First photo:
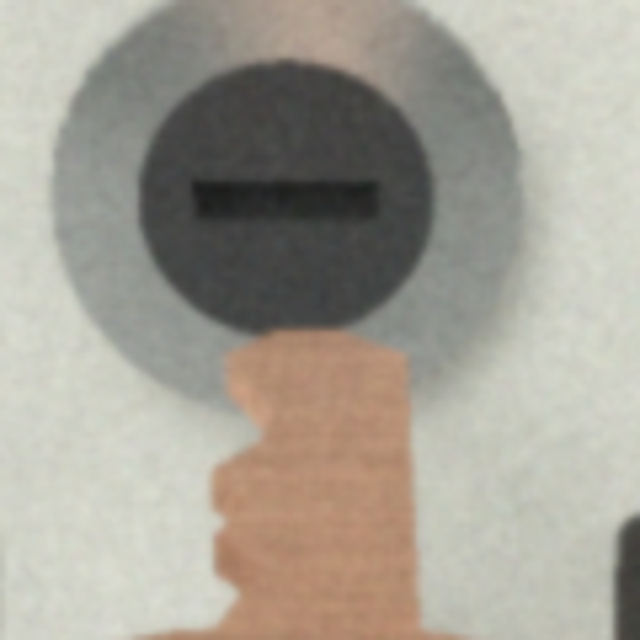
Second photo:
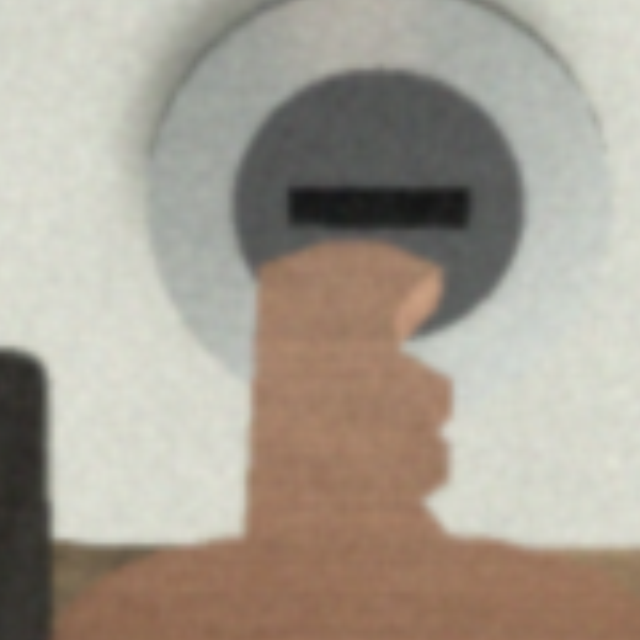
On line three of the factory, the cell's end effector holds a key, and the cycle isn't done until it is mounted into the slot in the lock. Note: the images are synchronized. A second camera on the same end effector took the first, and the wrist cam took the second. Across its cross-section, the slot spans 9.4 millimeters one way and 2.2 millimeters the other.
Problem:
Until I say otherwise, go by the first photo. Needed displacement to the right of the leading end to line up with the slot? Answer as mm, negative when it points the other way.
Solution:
-1
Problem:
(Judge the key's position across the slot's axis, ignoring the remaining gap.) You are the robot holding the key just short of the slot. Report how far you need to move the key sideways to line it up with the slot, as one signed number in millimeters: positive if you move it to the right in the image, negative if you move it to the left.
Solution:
-1 mm
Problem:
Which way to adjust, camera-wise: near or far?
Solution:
Near.
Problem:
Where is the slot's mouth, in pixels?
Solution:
[286, 200]
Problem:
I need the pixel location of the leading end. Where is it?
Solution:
[309, 348]
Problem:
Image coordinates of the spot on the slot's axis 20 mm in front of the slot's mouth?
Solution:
[283, 355]
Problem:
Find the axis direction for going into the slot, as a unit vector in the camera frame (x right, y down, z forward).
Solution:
[0.01, -0.27, 0.96]
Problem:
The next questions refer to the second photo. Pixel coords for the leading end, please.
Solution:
[355, 261]
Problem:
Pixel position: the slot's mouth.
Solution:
[378, 207]
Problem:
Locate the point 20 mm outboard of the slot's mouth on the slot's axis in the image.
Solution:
[380, 367]
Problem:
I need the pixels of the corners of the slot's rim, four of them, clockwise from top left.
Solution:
[286, 186], [470, 187], [470, 228], [287, 227]
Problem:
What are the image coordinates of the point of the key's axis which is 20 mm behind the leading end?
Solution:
[356, 441]
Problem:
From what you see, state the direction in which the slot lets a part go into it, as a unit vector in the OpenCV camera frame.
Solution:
[0.01, -0.24, 0.97]
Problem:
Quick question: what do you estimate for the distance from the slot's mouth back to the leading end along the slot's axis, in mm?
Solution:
13
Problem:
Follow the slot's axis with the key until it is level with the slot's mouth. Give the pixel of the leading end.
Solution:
[355, 162]
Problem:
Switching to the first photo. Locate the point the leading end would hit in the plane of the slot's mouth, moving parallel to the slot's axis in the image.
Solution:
[309, 246]
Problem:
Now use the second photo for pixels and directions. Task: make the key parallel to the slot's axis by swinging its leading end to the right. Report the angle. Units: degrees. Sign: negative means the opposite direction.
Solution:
0
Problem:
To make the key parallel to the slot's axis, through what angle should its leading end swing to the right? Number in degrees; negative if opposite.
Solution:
0
